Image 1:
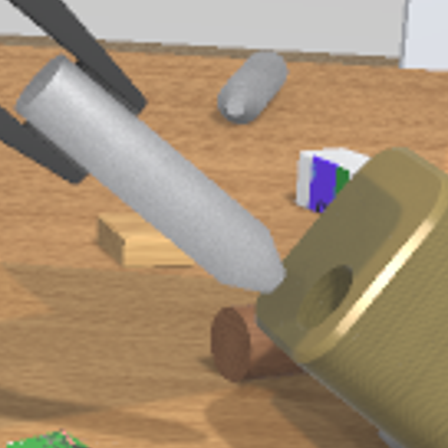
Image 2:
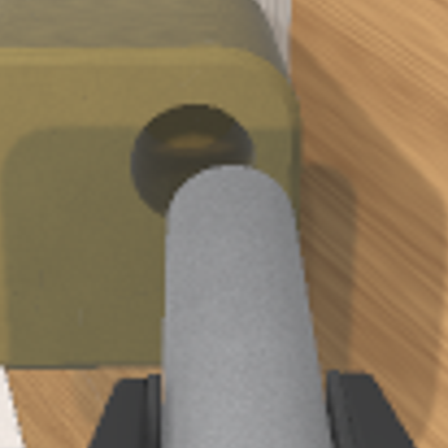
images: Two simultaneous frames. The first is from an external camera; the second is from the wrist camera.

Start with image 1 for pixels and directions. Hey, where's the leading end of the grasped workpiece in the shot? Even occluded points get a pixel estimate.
[275, 282]
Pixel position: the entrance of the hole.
[324, 297]
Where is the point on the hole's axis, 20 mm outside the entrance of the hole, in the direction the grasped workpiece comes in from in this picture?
[259, 244]
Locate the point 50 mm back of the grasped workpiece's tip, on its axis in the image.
[104, 137]
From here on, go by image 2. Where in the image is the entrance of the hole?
[193, 165]
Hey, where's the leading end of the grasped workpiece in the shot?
[228, 190]
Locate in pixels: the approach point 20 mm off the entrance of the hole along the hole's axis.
[197, 218]
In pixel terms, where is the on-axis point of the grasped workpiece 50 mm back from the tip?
[244, 423]
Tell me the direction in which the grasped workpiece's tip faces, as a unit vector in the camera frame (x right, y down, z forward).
[-0.01, -0.51, 0.86]
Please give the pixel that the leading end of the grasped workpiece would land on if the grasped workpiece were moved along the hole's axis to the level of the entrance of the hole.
[223, 161]
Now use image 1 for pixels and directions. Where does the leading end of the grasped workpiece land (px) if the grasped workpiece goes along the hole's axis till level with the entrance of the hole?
[313, 312]
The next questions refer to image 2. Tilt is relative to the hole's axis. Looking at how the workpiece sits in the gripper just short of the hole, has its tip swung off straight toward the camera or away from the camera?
Its tip has swung 6° toward the camera.
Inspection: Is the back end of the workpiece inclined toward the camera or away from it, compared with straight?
The back end is inclined 6° away from the camera.
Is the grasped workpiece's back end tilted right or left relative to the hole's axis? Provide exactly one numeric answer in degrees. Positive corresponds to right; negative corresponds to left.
-2
